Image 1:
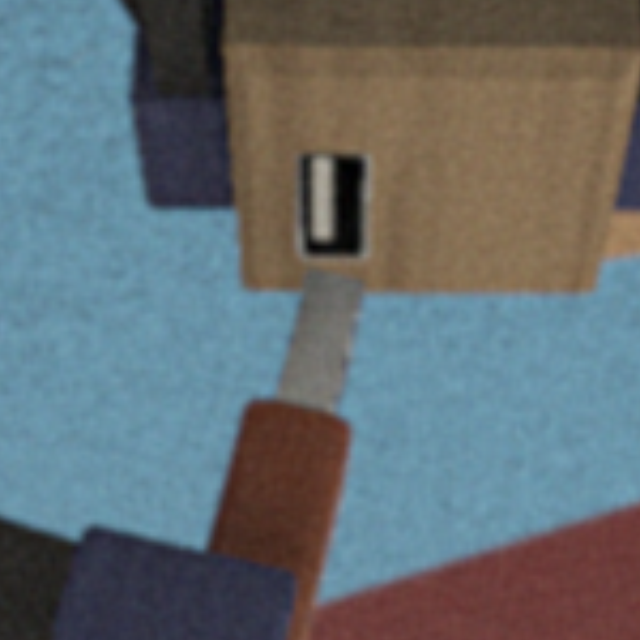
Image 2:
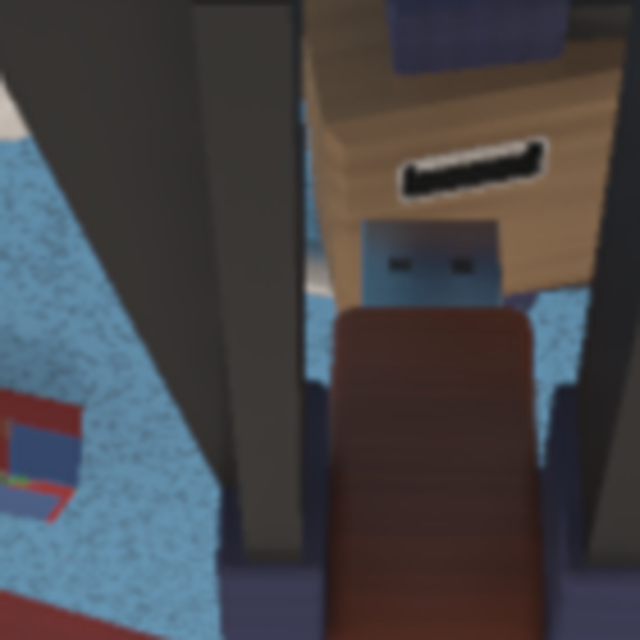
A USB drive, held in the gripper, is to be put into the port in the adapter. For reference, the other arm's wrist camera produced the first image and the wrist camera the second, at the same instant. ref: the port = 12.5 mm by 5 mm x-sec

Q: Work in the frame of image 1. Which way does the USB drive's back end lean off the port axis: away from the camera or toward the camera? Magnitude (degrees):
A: Away, 10.1 degrees
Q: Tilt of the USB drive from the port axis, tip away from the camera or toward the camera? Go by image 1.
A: Toward
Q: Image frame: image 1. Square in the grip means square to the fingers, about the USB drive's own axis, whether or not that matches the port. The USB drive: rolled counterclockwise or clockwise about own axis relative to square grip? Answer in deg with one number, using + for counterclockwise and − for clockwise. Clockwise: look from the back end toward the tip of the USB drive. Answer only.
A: 0.0
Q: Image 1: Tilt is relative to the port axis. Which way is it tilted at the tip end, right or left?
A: right
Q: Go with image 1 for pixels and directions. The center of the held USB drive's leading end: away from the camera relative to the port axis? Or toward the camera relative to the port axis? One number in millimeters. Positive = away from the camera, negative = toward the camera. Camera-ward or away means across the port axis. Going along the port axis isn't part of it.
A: +5.0
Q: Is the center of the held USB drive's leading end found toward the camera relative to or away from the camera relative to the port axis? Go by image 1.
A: Away
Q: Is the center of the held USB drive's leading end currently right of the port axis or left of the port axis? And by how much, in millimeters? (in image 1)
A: 0.0 mm
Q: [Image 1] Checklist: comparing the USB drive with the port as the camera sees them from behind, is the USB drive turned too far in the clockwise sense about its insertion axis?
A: Yes
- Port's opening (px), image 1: x=333, y=207
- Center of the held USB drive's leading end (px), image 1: x=332, y=305
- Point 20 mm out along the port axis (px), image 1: x=331, y=423
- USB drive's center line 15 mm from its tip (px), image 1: x=288, y=479
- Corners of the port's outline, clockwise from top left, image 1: x=300, y=154, x=366, y=155, x=363, y=256, x=302, y=256
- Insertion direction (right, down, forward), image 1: [0.00, -0.83, 0.55]
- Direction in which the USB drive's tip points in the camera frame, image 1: [0.22, -0.89, 0.39]
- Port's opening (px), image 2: x=472, y=170
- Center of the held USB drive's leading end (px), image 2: x=429, y=237
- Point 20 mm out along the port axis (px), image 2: x=517, y=367
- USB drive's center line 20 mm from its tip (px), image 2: x=431, y=411
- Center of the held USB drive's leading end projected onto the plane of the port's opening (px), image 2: x=417, y=180
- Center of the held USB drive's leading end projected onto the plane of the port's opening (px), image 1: x=333, y=246
